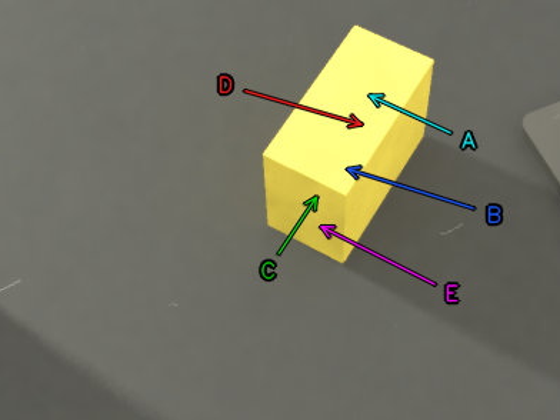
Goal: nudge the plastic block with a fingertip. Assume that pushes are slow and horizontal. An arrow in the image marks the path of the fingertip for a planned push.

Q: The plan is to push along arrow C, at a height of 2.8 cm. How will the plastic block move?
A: It slides along with almost no turn.
